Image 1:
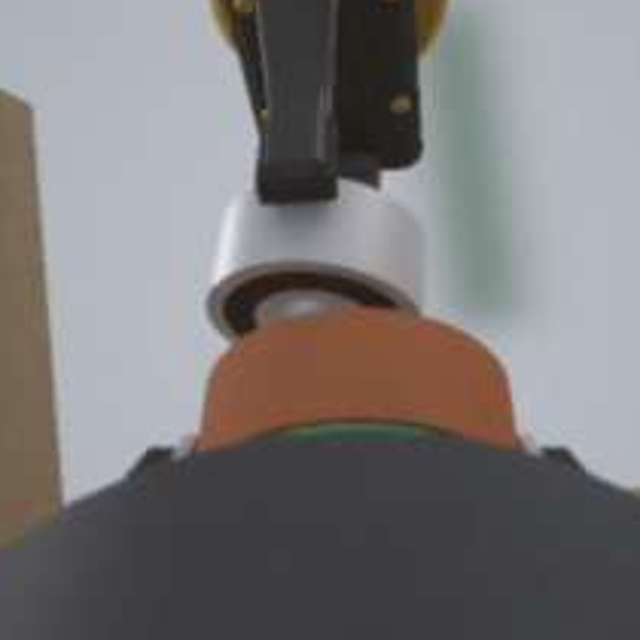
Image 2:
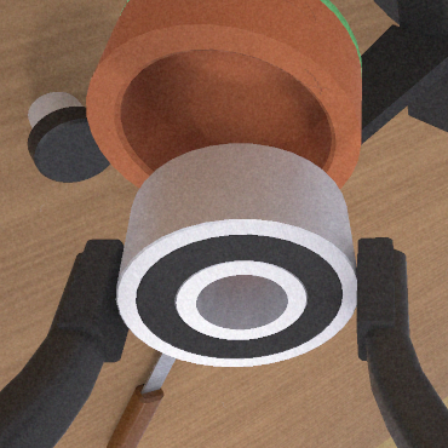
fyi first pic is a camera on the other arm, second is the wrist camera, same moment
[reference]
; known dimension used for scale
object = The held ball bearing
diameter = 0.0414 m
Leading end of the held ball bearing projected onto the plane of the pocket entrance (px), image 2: (253, 165)

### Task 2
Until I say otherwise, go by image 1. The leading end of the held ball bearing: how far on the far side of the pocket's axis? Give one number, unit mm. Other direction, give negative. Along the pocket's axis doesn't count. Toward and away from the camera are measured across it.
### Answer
-2.8

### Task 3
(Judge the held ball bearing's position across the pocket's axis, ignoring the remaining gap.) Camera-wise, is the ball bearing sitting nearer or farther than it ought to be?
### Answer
nearer
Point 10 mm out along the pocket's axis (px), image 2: (220, 175)

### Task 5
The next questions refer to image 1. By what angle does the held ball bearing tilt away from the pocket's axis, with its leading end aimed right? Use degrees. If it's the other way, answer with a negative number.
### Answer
-5
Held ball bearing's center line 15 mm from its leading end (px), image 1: (322, 257)
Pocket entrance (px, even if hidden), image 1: (357, 404)
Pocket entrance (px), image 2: (227, 139)
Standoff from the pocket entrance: 16.4 mm

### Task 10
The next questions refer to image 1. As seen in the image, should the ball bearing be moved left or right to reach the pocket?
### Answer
Right
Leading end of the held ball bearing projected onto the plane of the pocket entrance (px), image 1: (311, 394)
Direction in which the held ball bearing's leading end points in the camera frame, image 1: [-0.08, 0.84, -0.53]
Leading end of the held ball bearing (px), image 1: (314, 322)
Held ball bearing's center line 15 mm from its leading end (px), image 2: (242, 286)

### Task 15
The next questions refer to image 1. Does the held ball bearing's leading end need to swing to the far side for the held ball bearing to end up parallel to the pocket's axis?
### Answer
No

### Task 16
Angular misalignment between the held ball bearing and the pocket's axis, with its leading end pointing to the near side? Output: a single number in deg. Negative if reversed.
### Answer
-9
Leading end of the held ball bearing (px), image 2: (243, 226)
